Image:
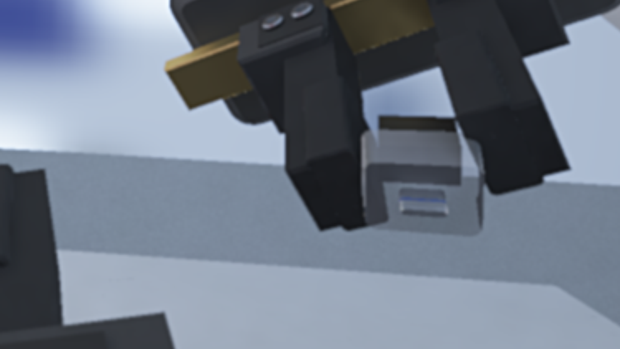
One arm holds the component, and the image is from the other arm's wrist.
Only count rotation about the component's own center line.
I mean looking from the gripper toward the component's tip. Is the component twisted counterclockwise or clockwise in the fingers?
counterclockwise
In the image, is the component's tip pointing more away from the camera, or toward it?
toward
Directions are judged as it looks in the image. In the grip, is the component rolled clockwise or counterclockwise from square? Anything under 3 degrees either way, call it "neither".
clockwise
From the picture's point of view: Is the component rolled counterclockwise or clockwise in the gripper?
clockwise
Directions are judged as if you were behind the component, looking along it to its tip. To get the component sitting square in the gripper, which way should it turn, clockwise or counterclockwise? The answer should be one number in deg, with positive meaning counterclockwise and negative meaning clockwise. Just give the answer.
-21
